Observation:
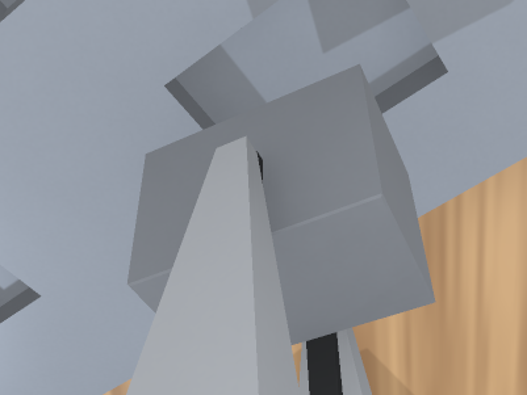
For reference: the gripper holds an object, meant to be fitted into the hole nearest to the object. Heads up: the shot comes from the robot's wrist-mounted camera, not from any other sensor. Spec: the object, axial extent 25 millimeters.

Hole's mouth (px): [306, 78]
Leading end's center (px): [279, 163]
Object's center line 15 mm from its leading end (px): [282, 236]
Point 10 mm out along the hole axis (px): [311, 109]
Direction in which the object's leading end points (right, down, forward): [-0.02, -0.77, 0.64]

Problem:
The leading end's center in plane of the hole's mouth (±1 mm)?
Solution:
No
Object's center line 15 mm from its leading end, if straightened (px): [285, 224]
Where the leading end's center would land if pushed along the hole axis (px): [274, 113]
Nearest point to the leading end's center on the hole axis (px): [314, 126]

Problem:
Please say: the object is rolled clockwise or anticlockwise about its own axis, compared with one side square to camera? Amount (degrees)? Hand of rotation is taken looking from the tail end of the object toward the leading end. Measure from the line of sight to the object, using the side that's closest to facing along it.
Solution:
23° anticlockwise

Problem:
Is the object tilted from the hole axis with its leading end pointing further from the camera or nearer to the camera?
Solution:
Nearer

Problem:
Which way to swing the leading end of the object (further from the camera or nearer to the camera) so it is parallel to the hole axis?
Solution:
Further

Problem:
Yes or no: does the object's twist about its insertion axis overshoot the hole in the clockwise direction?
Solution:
Yes

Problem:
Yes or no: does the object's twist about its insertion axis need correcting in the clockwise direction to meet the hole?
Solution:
No

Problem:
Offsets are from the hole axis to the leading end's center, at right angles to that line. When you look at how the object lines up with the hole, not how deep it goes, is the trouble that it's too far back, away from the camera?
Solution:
Yes

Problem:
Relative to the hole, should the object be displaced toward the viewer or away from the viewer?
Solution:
Toward the viewer

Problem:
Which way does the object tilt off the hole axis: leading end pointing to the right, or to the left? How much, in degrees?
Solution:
2° right

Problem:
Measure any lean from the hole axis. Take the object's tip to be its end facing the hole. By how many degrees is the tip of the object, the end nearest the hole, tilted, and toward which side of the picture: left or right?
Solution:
2° to the right
